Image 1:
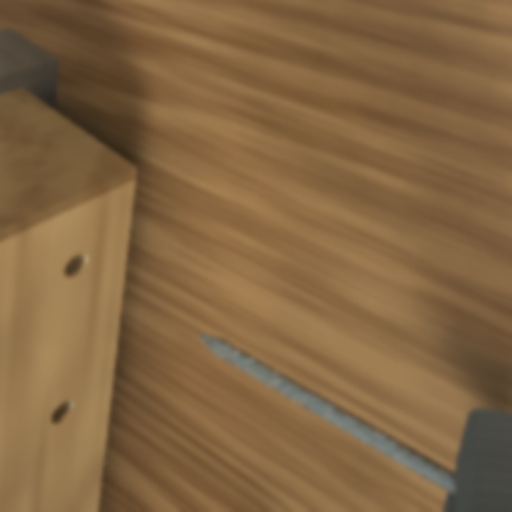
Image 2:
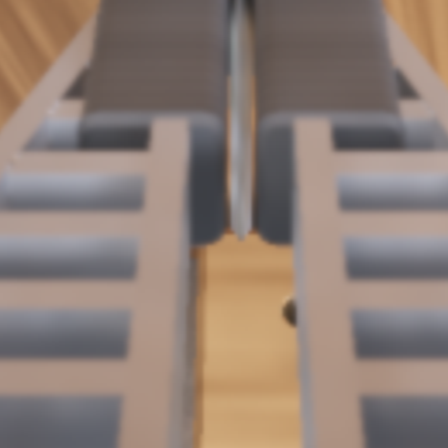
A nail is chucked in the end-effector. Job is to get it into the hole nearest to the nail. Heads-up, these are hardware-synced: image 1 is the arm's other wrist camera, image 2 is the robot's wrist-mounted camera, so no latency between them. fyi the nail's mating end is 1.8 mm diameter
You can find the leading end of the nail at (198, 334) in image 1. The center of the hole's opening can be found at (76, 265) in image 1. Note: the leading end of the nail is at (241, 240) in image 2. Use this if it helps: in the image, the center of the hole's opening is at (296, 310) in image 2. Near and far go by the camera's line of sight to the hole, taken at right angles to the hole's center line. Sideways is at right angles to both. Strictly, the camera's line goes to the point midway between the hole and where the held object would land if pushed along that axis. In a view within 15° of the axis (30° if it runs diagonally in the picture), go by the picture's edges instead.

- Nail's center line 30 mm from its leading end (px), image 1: (428, 468)
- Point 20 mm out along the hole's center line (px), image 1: (178, 350)
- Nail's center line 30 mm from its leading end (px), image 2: (241, 46)
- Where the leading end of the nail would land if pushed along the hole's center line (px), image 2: (241, 321)
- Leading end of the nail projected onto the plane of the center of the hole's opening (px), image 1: (71, 233)

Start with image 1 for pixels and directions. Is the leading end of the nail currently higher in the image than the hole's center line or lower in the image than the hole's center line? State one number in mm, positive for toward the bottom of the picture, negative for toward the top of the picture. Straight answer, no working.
-2

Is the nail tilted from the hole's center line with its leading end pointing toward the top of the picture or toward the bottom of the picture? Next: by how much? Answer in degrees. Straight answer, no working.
Down, 7°

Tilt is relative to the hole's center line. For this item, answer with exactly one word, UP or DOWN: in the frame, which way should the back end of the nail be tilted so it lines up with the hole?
DOWN

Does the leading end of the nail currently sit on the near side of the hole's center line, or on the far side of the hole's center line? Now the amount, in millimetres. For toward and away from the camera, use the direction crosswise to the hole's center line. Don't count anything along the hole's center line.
Near side, 5 mm

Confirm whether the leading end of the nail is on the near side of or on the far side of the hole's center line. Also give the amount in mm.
Near side, 5 mm

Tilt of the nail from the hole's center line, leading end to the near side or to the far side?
Near side

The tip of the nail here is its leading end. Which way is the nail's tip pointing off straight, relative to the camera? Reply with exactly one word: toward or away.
toward
